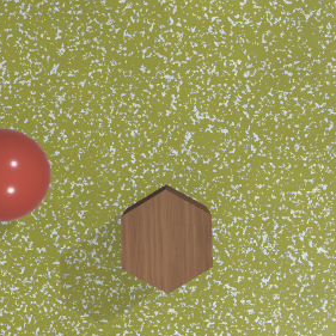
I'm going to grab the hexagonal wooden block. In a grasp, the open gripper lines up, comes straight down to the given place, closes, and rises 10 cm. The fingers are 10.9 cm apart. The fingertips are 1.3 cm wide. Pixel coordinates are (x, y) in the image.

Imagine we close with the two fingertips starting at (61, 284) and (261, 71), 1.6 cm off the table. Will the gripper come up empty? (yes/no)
yes
